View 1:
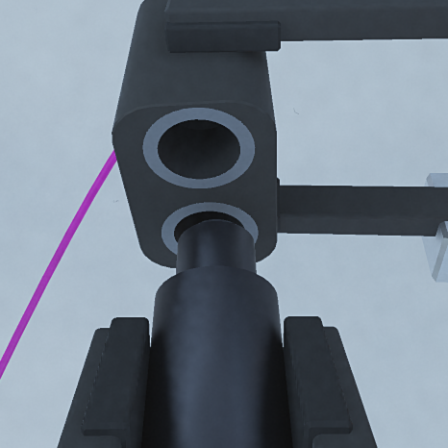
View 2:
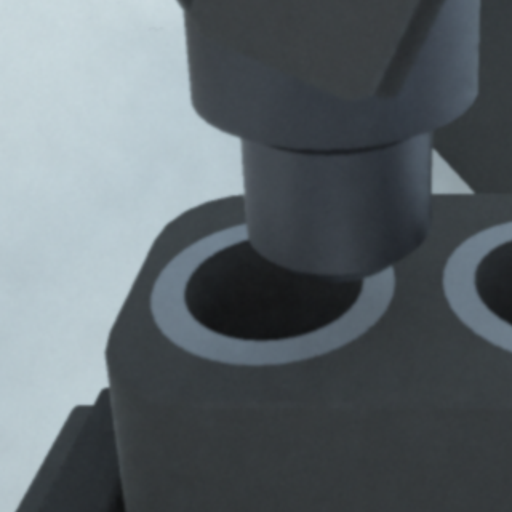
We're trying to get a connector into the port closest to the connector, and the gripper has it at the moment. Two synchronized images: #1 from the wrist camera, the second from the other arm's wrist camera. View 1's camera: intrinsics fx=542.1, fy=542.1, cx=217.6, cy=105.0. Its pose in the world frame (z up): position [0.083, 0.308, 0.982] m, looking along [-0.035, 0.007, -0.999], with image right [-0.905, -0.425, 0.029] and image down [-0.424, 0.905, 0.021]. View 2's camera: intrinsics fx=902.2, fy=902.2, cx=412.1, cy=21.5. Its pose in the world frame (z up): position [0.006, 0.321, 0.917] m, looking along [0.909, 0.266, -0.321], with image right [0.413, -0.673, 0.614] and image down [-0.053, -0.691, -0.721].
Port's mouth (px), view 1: [209, 234]
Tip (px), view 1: [216, 236]
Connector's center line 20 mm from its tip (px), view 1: [216, 334]
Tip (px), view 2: [340, 244]
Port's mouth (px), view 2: [275, 283]
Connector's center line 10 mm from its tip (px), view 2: [337, 131]
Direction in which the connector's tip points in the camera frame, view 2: [0.00, 0.94, 0.33]
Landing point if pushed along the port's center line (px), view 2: [342, 295]
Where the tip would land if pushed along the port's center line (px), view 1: [216, 215]
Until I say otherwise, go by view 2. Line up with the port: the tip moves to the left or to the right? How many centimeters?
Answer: 0.5 cm left
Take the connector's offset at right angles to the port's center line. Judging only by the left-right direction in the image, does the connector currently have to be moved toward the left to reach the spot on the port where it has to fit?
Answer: Yes
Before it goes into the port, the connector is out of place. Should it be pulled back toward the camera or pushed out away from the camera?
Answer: Pushed out
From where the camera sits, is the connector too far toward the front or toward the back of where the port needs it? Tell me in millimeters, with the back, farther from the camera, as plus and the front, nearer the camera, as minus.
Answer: -2 mm
